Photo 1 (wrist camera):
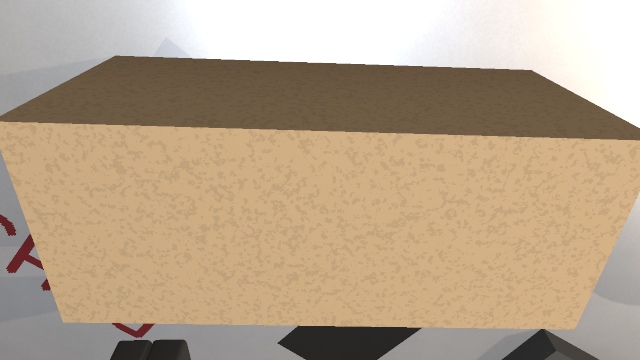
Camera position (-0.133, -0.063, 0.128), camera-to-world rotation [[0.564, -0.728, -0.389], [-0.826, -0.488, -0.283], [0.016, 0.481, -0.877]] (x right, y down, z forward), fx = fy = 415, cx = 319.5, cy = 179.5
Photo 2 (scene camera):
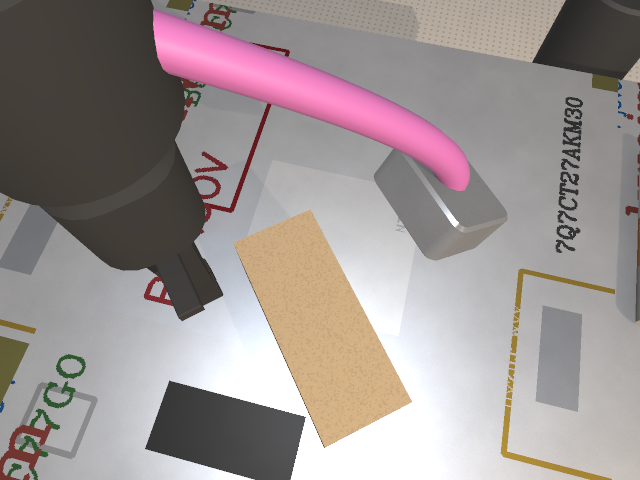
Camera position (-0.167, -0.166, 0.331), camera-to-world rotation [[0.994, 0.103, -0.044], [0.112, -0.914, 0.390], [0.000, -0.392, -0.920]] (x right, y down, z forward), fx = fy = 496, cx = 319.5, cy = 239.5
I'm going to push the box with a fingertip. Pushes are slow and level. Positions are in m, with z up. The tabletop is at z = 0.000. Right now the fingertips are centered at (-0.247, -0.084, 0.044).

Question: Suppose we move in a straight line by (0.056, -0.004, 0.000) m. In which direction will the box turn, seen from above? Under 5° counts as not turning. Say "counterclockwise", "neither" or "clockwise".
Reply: clockwise

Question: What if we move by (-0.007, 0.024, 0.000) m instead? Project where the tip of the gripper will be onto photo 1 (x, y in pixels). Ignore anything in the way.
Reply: (69, 342)
